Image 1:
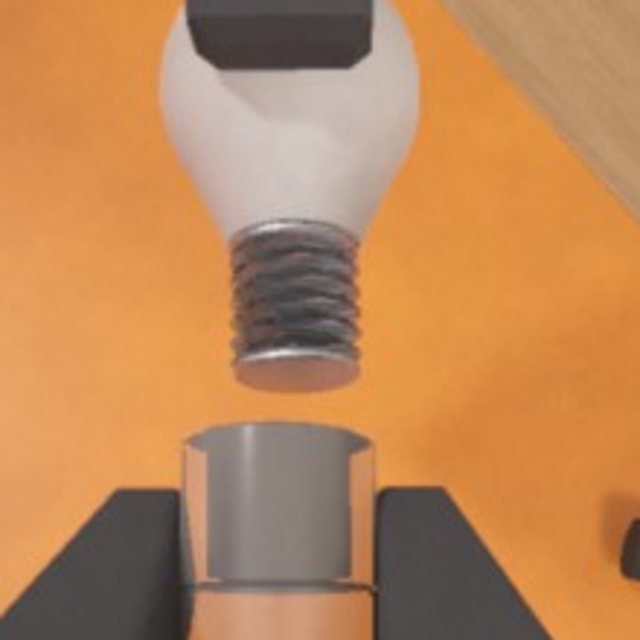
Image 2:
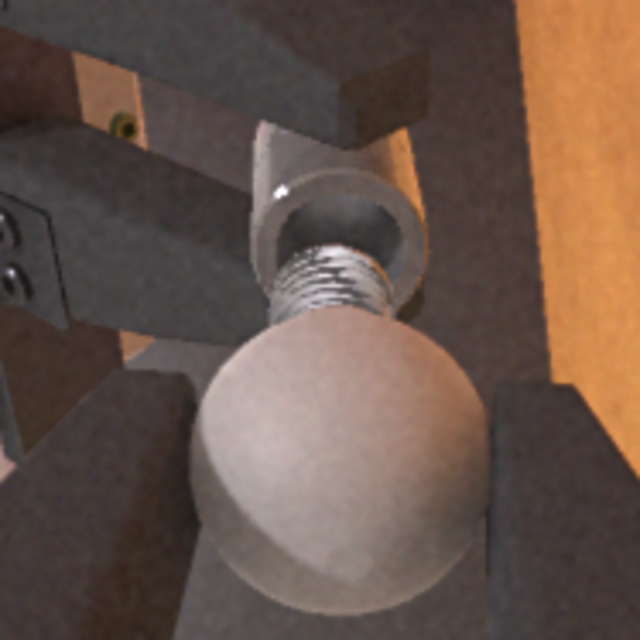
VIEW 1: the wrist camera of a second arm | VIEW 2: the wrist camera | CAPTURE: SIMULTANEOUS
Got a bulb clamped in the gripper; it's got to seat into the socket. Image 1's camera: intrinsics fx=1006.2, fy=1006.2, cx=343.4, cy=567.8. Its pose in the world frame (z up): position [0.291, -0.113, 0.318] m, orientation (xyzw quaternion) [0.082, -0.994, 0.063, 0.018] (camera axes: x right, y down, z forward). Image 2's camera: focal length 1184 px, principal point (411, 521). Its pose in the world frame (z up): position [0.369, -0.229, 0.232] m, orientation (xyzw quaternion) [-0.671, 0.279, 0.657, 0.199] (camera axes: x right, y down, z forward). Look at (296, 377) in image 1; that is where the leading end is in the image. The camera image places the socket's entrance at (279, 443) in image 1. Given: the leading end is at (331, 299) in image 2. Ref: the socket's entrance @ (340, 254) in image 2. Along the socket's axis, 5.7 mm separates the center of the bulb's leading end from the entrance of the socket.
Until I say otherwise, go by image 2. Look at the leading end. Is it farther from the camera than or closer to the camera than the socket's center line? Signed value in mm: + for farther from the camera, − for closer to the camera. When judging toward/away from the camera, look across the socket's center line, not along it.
+1.6
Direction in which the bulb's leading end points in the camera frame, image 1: [0.03, 1.00, -0.10]
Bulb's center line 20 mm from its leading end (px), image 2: (339, 418)
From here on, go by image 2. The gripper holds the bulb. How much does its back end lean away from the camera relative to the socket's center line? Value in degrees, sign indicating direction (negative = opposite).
-1
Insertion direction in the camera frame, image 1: [0.00, 1.00, -0.10]
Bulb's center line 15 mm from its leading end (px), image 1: (293, 215)
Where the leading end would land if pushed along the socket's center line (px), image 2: (329, 269)
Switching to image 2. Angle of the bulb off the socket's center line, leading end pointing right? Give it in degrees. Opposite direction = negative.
0
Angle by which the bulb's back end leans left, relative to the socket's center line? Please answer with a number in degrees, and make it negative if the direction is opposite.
0
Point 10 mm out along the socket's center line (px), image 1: (279, 334)
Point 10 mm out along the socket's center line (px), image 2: (344, 307)
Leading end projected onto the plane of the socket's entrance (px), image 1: (296, 440)
